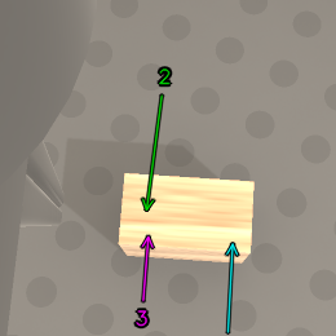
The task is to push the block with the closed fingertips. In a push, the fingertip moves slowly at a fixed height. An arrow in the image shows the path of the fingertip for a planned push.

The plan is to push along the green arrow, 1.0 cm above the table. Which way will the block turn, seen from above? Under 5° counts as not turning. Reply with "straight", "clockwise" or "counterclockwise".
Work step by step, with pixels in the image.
The push goes from [161, 95] to [146, 209].
In the image, it goes mostly down.
The center of mass is at [186, 220].
The push's line passes left of the center of mass.
Pushing down, left of the center of mass, turns it counterclockwise.
Answer: counterclockwise
